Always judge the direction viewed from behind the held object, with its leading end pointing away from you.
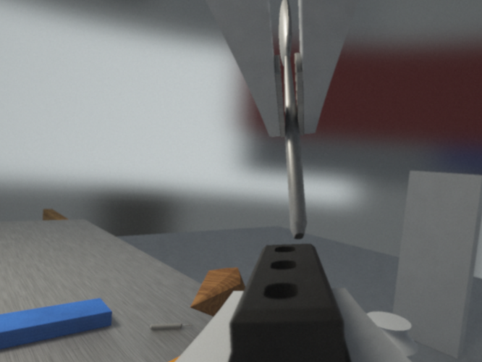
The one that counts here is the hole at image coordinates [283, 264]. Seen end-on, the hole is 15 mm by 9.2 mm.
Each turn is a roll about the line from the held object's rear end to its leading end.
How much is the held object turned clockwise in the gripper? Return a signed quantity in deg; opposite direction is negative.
-8

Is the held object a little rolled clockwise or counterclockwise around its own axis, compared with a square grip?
Counterclockwise
